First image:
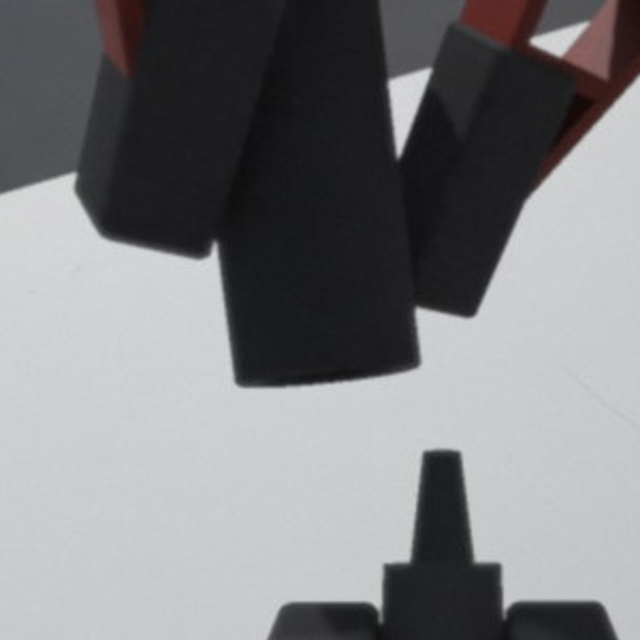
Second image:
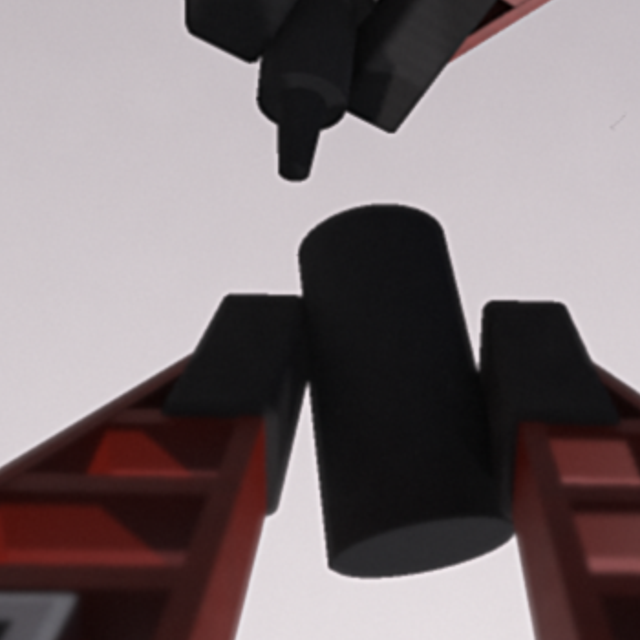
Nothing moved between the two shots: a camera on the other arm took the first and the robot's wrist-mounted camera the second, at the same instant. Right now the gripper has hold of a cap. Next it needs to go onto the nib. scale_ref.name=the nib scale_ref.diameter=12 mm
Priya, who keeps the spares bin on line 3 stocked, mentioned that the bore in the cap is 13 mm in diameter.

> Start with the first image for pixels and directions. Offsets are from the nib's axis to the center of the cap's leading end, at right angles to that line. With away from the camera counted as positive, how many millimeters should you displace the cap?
0.9 mm
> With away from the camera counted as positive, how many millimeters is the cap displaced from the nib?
-0.9 mm
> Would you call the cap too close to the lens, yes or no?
Yes
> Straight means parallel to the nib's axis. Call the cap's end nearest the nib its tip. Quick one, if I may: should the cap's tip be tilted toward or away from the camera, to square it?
Toward
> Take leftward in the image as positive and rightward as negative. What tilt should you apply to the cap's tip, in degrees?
7°
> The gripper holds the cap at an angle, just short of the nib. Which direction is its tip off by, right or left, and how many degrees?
Right, 7 degrees
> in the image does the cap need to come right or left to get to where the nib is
right
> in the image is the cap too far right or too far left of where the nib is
too far left
